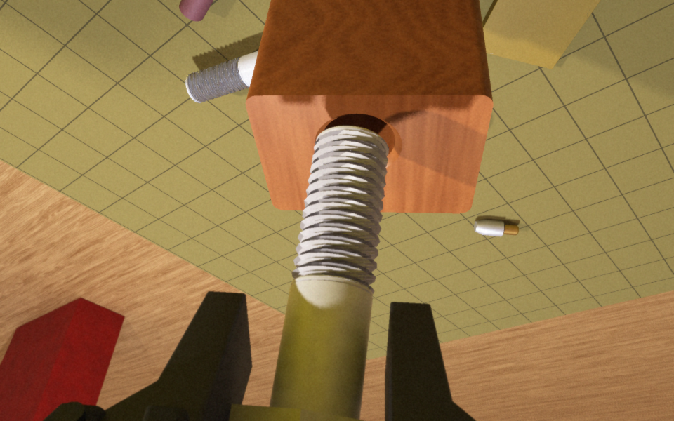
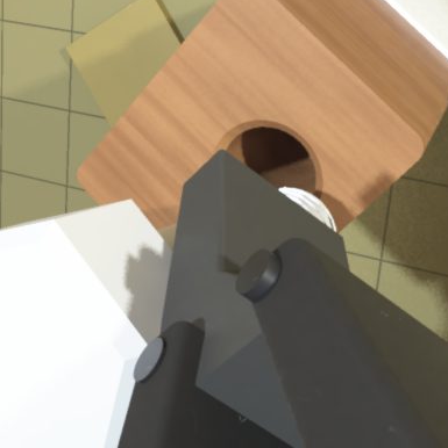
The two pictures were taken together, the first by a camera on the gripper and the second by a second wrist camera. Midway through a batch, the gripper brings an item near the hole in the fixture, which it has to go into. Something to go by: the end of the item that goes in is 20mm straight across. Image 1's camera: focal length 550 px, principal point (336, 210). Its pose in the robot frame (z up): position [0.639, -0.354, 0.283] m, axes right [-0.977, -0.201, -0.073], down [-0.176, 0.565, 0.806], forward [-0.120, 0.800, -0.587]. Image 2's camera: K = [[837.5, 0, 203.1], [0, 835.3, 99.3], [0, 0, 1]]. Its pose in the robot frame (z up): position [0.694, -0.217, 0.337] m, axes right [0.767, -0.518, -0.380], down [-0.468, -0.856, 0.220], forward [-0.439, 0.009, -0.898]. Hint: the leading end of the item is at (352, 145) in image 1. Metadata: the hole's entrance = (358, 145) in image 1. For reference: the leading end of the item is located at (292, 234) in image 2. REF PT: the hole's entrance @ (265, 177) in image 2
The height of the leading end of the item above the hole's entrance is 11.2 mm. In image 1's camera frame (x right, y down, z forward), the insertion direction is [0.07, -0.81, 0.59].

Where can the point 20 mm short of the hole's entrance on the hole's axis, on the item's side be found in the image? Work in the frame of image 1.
(354, 199)
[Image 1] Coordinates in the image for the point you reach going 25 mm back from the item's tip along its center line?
(340, 231)
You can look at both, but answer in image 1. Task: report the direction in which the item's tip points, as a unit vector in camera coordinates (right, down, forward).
[0.13, -0.90, 0.42]
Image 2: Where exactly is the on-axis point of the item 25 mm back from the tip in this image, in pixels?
(240, 260)
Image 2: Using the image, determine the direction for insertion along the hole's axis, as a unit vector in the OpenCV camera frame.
[0.38, -0.22, 0.90]
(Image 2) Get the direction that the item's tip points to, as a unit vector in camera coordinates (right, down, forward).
[0.46, -0.04, 0.89]
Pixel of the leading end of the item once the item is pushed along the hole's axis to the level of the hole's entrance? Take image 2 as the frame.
(307, 215)
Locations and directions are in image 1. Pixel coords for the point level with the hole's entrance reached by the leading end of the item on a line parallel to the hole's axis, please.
(354, 115)
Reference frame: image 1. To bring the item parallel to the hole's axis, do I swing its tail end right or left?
Right
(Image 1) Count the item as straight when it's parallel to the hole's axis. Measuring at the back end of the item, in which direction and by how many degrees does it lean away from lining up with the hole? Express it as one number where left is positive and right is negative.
+3°
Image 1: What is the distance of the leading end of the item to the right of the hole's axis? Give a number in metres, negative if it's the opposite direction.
-0.0017
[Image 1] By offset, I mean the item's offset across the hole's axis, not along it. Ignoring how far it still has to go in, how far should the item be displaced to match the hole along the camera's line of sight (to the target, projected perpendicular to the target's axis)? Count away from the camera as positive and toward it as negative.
+12.0 mm
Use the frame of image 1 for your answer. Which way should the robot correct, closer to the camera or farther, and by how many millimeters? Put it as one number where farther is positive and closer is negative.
+12.0 mm
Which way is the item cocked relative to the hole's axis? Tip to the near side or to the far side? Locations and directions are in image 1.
Near side
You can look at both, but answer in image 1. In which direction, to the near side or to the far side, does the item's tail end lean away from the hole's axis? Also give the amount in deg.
11 degrees to the far side
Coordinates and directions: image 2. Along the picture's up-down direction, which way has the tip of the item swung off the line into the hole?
Downward
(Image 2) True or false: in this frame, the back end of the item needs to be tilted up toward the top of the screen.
False
